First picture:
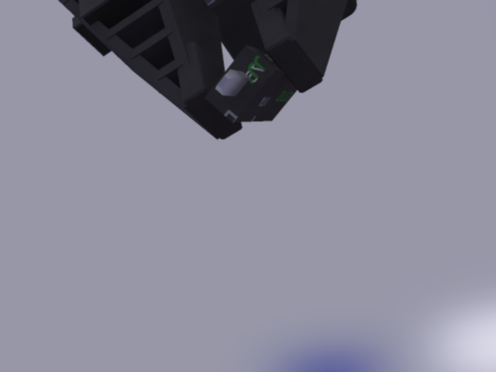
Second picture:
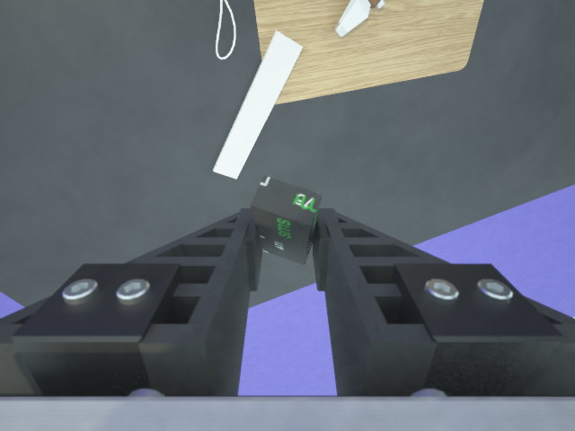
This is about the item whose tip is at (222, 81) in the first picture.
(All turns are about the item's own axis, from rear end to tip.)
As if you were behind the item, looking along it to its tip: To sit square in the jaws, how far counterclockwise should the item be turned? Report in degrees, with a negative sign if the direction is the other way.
20

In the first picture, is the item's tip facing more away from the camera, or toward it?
Toward

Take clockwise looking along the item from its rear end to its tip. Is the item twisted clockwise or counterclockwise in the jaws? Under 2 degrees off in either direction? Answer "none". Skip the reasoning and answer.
Clockwise
